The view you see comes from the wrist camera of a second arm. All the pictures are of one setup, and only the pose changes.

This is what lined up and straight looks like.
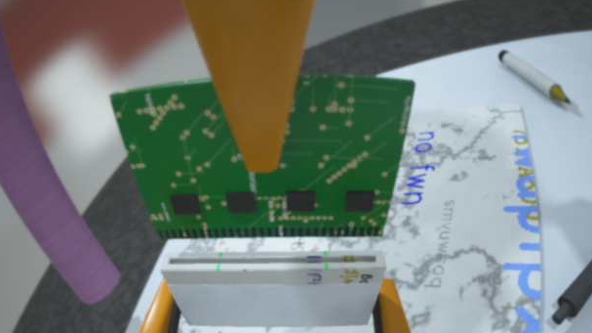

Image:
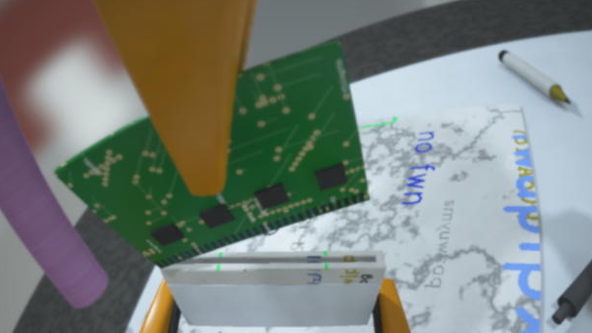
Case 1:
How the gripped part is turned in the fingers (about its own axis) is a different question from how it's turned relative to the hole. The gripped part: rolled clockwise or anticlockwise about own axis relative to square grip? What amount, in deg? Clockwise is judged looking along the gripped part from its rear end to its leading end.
7.4 degrees anticlockwise
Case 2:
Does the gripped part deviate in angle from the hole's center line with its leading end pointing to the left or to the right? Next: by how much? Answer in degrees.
16.6 degrees right
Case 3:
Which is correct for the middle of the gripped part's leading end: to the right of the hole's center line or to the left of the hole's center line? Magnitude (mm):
2.8 mm left
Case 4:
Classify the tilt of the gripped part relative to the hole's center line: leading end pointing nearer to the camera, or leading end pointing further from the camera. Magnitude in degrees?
8.1 degrees further
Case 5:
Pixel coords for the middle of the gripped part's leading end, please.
[257, 234]

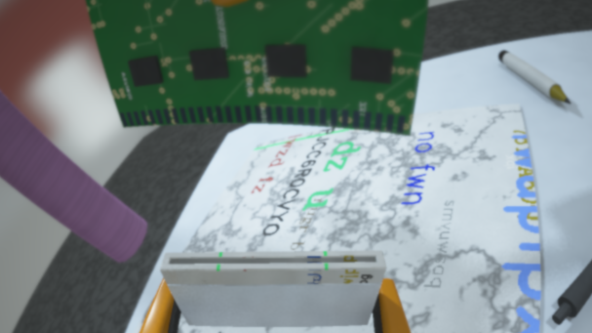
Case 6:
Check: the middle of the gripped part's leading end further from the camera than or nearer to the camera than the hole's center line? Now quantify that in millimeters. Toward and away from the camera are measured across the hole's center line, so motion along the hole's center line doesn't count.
2.1 mm nearer
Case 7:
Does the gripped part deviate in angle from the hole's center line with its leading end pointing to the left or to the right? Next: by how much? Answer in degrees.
2.2 degrees right
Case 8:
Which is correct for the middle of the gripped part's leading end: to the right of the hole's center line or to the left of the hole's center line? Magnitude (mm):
1.9 mm left
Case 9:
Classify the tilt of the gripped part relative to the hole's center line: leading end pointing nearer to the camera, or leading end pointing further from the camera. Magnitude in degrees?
0.2 degrees further
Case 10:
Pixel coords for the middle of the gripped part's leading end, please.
[248, 122]
